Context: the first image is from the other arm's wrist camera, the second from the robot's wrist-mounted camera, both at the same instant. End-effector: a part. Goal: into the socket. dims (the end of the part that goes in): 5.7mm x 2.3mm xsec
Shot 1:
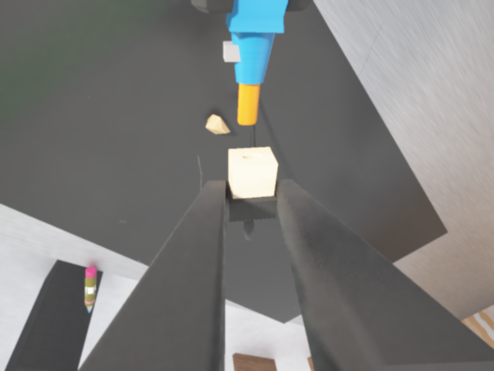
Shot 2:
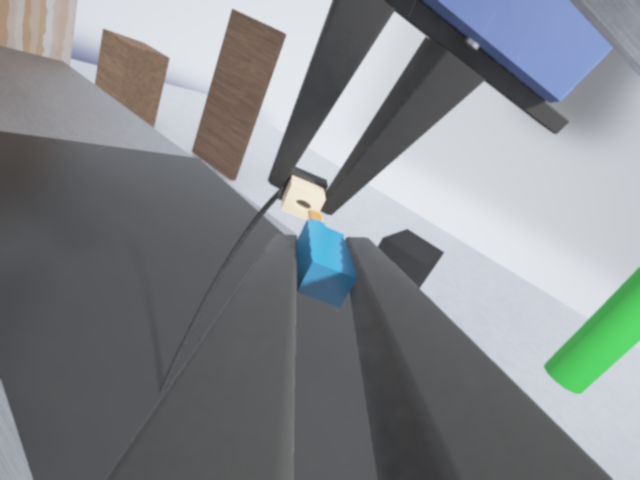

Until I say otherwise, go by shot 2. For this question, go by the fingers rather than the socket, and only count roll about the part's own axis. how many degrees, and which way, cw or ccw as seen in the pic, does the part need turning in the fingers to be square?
22° ccw

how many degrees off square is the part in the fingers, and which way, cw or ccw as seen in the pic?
22° cw

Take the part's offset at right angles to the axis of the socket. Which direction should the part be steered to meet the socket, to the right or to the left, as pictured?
It should be steered to the left.

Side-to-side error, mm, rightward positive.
4.3 mm

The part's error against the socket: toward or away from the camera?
Toward

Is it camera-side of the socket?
Yes.

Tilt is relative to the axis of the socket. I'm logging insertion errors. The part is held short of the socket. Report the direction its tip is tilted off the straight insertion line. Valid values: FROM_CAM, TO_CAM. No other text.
FROM_CAM

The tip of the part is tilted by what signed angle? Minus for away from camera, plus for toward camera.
-4°
